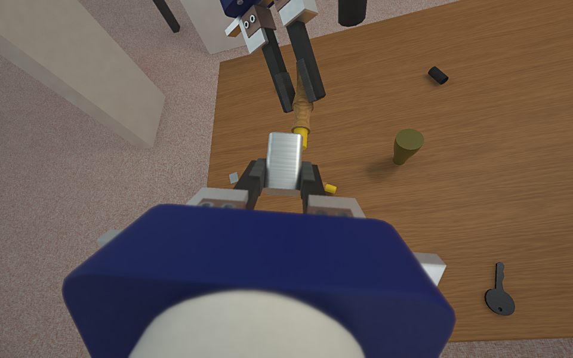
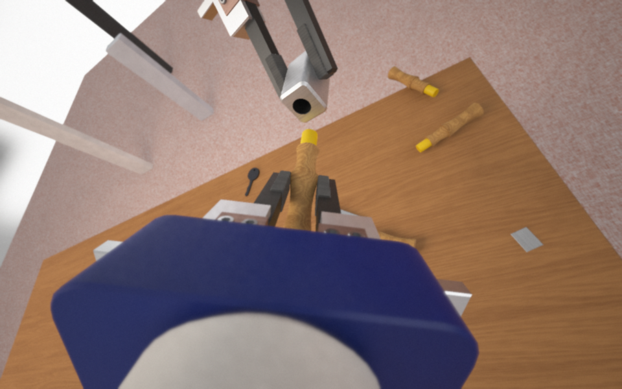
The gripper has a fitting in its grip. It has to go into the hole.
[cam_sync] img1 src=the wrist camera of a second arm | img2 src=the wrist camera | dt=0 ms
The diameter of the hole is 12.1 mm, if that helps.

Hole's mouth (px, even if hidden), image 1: (288, 140)
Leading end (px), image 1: (299, 147)
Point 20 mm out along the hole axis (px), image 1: (290, 115)
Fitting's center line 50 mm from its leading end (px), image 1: (303, 96)
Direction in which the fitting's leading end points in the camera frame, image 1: [-0.09, 0.96, -0.27]
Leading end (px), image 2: (309, 134)
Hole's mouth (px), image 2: (301, 106)
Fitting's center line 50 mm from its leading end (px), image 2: (302, 192)
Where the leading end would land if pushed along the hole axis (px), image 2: (310, 131)
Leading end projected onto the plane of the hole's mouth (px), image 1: (299, 151)
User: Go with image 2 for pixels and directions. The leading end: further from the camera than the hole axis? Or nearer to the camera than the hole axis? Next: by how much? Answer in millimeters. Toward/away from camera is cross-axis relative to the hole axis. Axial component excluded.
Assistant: Further, 20.5 mm
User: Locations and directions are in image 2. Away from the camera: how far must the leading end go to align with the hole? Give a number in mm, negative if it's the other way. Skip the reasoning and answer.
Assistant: -20.5
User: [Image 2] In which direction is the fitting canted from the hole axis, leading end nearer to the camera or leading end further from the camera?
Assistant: Nearer
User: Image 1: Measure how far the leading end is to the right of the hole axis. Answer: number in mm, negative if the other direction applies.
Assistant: 8.9
